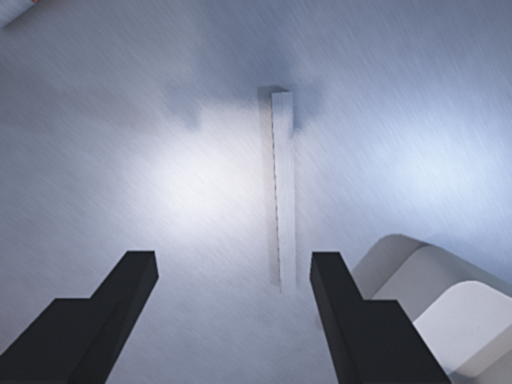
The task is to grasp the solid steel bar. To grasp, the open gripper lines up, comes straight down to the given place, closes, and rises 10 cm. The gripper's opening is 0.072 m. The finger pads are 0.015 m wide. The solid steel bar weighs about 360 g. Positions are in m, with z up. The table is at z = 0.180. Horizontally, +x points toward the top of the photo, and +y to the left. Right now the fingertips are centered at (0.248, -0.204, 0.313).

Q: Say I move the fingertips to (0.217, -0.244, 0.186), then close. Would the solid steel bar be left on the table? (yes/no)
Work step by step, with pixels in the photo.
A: Open fingertips: (248, 206) and (322, 207)
Their height above the table: 0.006 m
Way in: clear.
The fingers overlap it by 0.008 m from their tips.
Width at the pads: 0.017 m
Once gripped, the pads press on it head-on.
Weight: about 360 g
Center of mass: (285, 206), 0.001 m horizontally from the middle of where it's gripped
The pads can hold that.
Answer: no

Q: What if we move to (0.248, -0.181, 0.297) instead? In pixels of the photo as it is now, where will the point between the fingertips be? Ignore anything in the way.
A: (192, 243)

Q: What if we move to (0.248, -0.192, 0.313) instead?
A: (209, 261)

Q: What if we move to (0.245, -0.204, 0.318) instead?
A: (233, 273)

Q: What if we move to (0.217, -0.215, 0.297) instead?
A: (257, 288)

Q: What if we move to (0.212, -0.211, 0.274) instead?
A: (250, 268)

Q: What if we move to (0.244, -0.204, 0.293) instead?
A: (237, 245)

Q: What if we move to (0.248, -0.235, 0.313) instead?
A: (298, 262)

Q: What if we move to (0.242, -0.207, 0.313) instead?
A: (240, 271)
